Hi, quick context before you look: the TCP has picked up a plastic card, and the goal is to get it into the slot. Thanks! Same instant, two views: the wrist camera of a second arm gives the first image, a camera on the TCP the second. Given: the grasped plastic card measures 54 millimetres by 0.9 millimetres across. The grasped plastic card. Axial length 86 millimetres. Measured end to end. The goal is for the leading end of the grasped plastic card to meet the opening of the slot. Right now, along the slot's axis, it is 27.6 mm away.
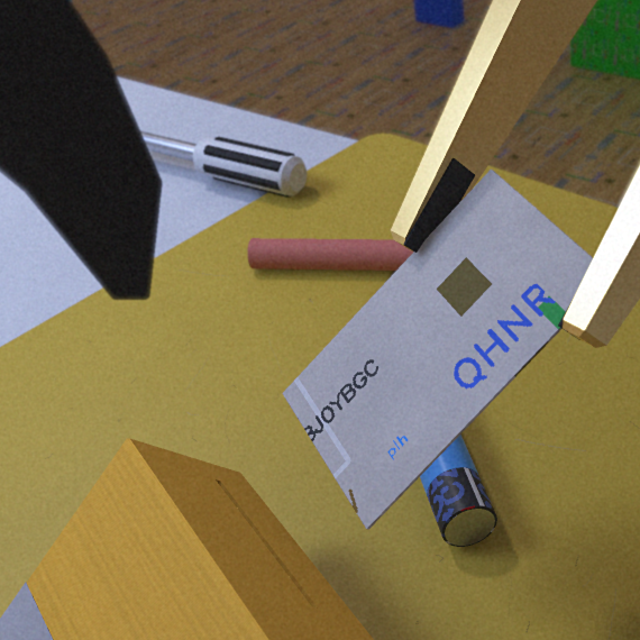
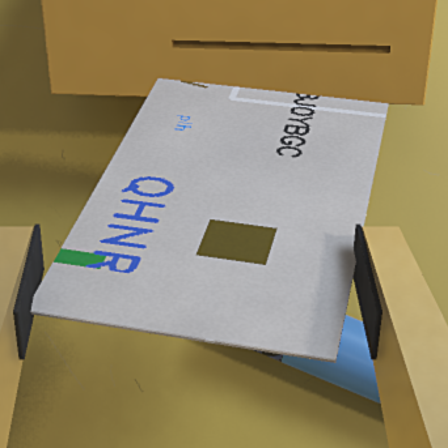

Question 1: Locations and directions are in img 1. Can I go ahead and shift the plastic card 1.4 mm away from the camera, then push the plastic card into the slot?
Not yet. Tilt the plastic card's tail end 8° left and 4° away from the camera, pivoting on its leading end. Then make that move, and slide it straight in.
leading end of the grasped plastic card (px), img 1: [322, 457]
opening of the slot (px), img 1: [262, 539]
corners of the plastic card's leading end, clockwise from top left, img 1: [283, 396], [286, 397], [365, 526], [363, 525]
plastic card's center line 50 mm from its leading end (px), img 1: [451, 320]
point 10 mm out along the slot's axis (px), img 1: [284, 509]
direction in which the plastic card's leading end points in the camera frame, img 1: [-0.69, 0.72, 0.10]
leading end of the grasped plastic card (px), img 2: [270, 91]
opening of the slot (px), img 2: [280, 46]
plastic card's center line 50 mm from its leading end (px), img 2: [223, 214]
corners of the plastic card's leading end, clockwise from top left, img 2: [164, 78], [382, 102], [381, 106], [164, 81]
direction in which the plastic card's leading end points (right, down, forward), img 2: [0.24, -0.61, 0.76]
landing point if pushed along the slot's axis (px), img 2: [275, 43]
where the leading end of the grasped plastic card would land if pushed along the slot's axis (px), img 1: [262, 541]
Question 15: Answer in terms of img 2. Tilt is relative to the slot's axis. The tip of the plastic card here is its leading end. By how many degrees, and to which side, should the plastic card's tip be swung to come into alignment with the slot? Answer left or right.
8 degrees, left
